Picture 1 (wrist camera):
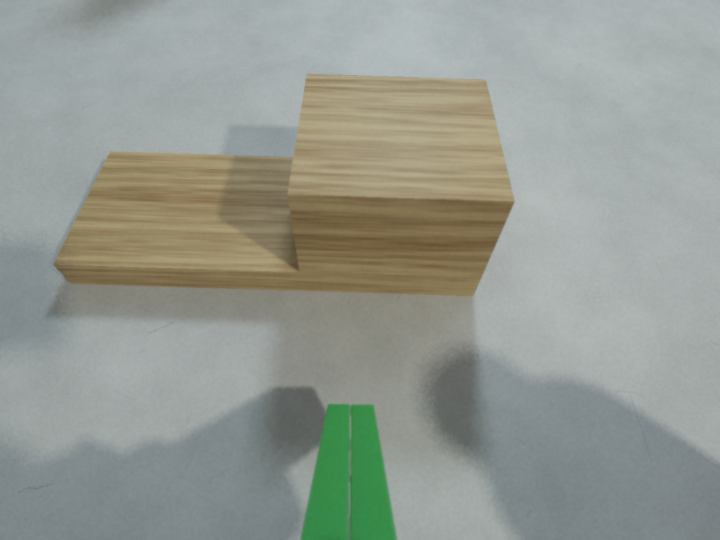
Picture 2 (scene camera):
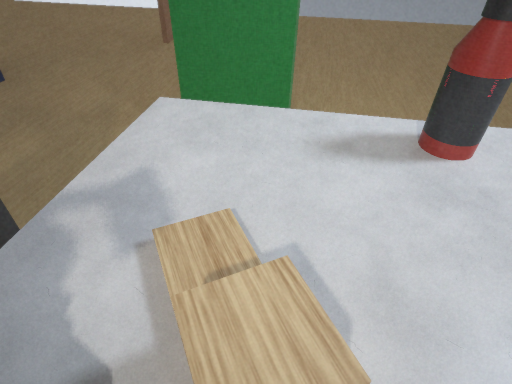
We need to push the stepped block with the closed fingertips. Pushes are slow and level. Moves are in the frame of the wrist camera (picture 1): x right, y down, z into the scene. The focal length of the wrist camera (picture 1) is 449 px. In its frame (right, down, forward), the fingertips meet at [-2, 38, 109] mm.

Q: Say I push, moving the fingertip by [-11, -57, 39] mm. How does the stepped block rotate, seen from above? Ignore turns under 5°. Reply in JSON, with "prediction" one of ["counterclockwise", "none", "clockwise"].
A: {"prediction": "clockwise"}
